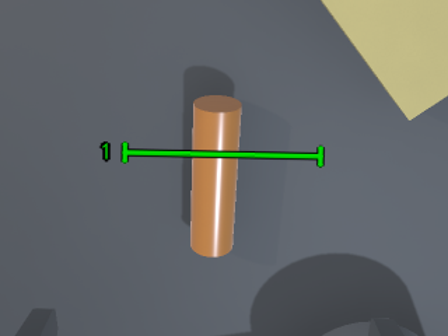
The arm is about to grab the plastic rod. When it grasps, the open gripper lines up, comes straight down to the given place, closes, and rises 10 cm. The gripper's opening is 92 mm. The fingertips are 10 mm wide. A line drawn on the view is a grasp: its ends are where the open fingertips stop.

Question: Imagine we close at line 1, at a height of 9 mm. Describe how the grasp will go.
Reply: It's held firmly, and lifts cleanly.
